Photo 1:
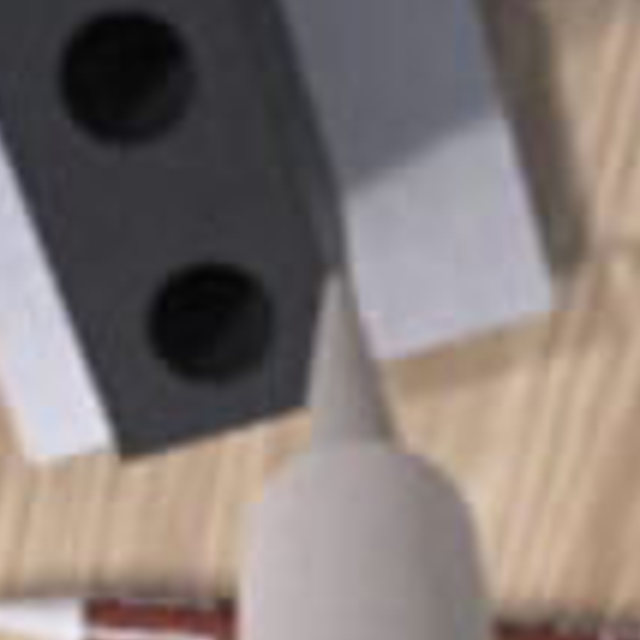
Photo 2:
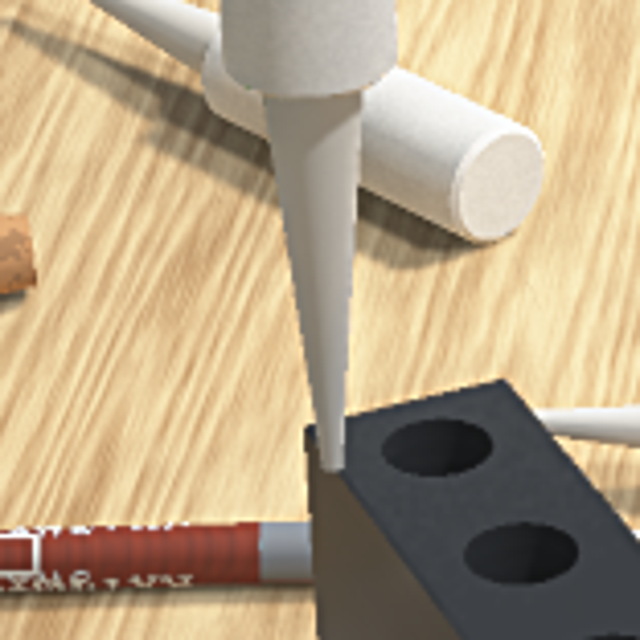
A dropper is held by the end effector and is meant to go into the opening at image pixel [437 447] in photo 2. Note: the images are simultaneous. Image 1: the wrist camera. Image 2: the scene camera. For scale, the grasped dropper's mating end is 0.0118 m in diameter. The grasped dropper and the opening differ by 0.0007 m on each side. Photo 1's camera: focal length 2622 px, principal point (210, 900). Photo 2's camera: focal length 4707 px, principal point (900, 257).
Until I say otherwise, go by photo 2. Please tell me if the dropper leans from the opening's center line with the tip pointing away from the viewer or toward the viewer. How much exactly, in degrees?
toward, 1°
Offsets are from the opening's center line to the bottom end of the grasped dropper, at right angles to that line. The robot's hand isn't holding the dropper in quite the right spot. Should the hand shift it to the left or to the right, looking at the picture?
It should shift it to the right.
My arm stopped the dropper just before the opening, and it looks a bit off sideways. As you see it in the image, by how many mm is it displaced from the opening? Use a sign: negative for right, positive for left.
+12.3 mm
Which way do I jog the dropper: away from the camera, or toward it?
away
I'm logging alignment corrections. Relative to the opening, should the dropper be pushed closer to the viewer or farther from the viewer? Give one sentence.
It should be pushed farther from the viewer.
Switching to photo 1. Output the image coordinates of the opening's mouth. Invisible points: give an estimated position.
(211, 324)
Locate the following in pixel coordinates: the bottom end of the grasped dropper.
(339, 286)
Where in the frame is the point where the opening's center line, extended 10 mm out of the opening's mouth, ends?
(211, 366)
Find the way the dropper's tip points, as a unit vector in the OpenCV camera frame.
[0.01, -0.59, 0.81]
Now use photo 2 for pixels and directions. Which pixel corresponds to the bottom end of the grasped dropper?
(332, 466)
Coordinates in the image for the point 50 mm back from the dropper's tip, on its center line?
(311, 79)
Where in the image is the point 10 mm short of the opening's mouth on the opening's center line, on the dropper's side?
(434, 374)
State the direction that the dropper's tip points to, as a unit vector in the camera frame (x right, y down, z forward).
[-0.01, 0.88, 0.48]
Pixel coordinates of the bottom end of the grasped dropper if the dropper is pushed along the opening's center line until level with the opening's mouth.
(332, 474)
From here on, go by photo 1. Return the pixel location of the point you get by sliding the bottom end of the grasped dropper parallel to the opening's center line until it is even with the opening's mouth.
(338, 281)
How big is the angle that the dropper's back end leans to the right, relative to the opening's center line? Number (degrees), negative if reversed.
-1
